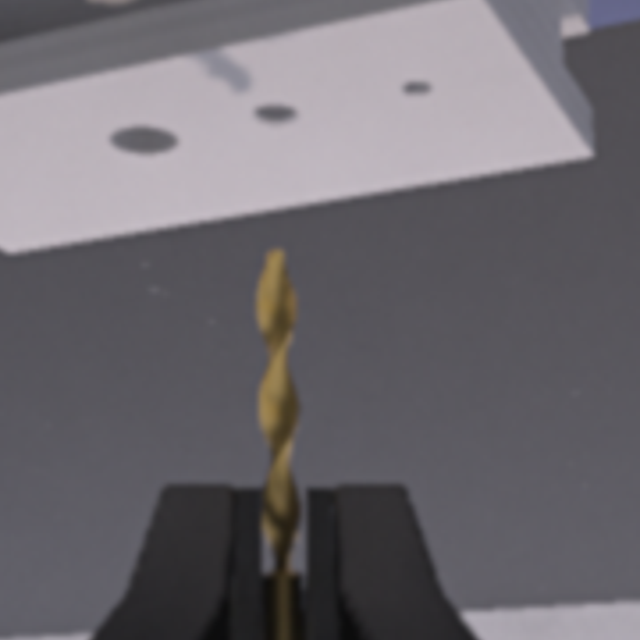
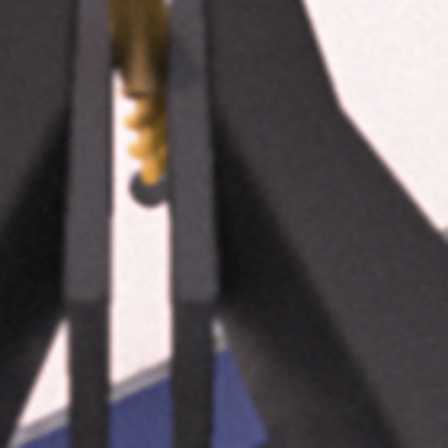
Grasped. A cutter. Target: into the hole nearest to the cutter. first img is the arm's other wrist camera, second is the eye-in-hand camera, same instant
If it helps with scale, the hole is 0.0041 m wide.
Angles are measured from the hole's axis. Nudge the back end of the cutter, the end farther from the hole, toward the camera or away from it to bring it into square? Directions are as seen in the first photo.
Toward the camera
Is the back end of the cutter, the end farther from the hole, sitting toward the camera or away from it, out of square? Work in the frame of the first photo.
Away from it
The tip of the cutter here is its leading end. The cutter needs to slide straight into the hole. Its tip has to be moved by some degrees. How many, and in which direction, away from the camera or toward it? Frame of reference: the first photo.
2 degrees, away from the camera.
